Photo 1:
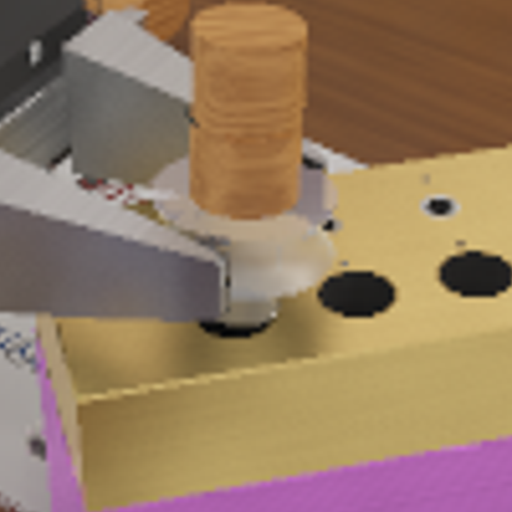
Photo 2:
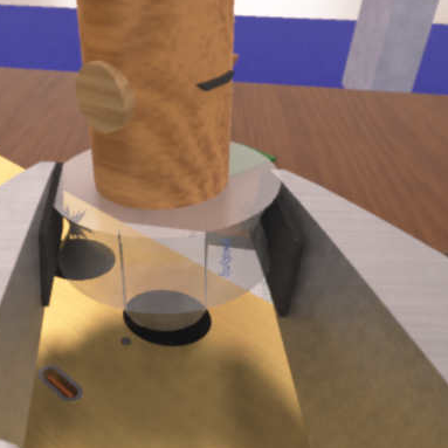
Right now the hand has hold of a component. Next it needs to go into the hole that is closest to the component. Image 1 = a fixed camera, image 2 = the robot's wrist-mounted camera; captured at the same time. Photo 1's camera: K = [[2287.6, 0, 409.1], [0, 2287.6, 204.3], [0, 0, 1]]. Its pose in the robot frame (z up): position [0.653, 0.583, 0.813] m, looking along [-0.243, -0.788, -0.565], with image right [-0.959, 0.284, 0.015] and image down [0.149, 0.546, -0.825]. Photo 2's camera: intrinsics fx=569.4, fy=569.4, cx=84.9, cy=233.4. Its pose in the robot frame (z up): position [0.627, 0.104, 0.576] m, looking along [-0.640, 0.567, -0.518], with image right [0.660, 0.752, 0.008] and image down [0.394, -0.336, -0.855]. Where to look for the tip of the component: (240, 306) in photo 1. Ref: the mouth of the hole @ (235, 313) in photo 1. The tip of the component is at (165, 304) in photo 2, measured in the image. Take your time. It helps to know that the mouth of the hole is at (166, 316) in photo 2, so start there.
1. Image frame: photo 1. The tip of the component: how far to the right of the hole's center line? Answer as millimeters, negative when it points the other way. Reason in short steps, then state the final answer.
Lower end at (240, 306), hole at (235, 313)
Gap along the axis ≈ 2.1 mm
Pushed straight in, it lands at (241, 314)
Its miss has a component of 5.6 px to the right
Scale that way ≈ 4.44 px/mm
Offset = 5.6 / 4.44 = 1.3 mm
Answer: 1.3
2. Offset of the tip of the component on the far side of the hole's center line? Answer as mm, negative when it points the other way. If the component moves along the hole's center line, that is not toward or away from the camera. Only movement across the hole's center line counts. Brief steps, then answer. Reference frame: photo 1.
Photo 1: lower end at (240, 306), hole at (235, 313)
Photo 2: lower end at (165, 304), hole at (166, 316)
Let g be the gap along the axis, d the offset away from photo 1's camera, and s the offset to the right in photo 1
s ≈ 1.3 mm
In photo 1 it looks 1.5 mm out along the axis: 0.8 g + 0.6 d = 1.5
In photo 2 it looks 2.3 mm out along the axis: 0.78 g - 0.41 d + 0.48 s = 2.3
Solving: g = 2.0 mm, d = -0.2 mm
Answer: -0.2
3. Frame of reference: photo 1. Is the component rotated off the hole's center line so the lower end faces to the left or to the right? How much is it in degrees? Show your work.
Lower end at (240, 306)
50 mm back along its center line: (247, 108)
If it were straight, that would be at (234, 119)
The difference has a component of 12.9 px to the right
At about 4.69 px/mm, that's 12.9 / 4.69 = 2.8 mm
Its top leans asin(2.8 / 50) = 3° that way, so its lower end points to the left
Answer: left, 3 deg
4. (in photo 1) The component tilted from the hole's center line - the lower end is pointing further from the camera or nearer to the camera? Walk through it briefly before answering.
If it were straight, the component would be seen about 53° from end-on
It's seen about 58° from end-on
Its top leans 58 - 53 = 5° further from the camera, so its lower end points nearer to the camera
Answer: nearer
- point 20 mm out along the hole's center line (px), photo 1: (233, 241)
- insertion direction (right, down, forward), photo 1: [-0.02, 0.82, 0.57]
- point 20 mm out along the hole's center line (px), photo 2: (175, 233)
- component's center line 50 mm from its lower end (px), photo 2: (156, 62)
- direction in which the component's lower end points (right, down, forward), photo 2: [0.10, 0.85, 0.51]
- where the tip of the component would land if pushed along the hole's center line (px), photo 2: (164, 312)
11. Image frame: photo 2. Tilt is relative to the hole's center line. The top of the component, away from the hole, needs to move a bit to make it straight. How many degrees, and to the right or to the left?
6° to the right
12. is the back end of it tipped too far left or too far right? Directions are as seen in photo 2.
left
